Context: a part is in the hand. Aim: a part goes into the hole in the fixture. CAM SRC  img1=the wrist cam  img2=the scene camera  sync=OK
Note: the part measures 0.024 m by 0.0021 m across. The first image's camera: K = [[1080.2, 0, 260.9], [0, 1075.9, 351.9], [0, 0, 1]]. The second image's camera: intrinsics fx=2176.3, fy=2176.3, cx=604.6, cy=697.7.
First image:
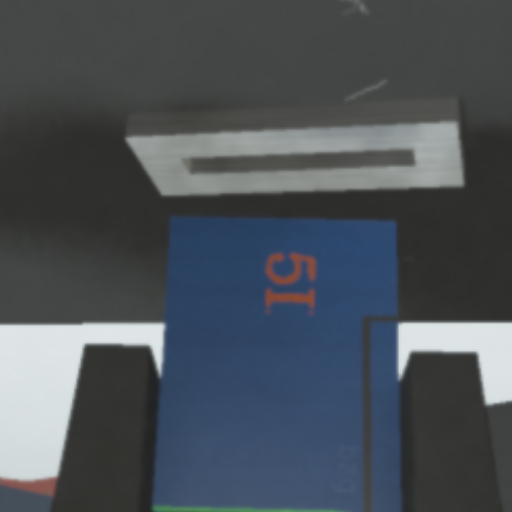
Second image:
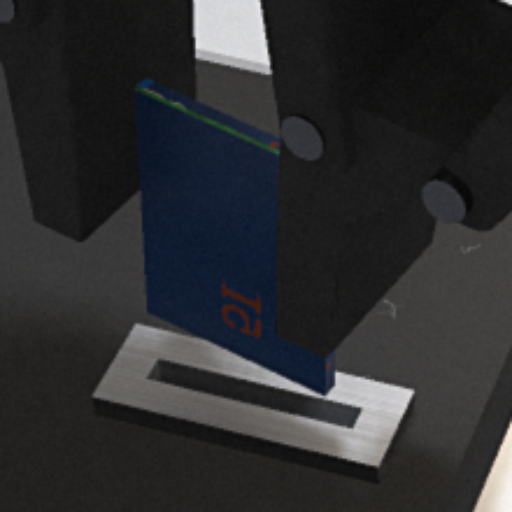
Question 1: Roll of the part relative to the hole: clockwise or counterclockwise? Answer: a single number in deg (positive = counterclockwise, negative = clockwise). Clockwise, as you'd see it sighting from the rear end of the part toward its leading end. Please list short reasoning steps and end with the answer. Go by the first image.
Across its leading end, its midline runs from (171, 219) to (395, 224)
Matched to the hole, that would run from (176, 230) to (395, 213)
So it's rolled about 12° clockwise
=> -12
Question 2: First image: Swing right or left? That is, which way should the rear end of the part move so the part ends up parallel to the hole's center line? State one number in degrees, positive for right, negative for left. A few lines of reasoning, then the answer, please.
Leading end at (283, 222)
30 mm back along its center line: (277, 496)
If it were straight, that would be at (259, 496)
The difference has a component of 17.2 px right
At about 10.21 px/mm, that's 17.2 / 10.21 = 1.7 mm
Its rear end leans asin(1.7 / 30) = 3° that way, so its leading end points left
=> -3
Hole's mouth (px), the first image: (297, 162)
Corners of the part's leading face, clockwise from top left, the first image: (170, 215), (396, 220), (394, 228), (172, 224)
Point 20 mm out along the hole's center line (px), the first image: (282, 332)
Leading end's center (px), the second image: (240, 350)
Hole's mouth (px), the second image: (254, 393)
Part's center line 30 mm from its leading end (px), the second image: (238, 141)
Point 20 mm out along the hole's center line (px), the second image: (244, 262)
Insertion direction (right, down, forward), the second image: [-0.07, 0.61, 0.79]
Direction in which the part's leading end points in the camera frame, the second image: [-0.13, 0.60, 0.79]
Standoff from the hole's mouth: 7.0 mm
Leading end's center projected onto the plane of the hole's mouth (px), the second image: (244, 394)
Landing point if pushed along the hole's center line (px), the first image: (288, 164)
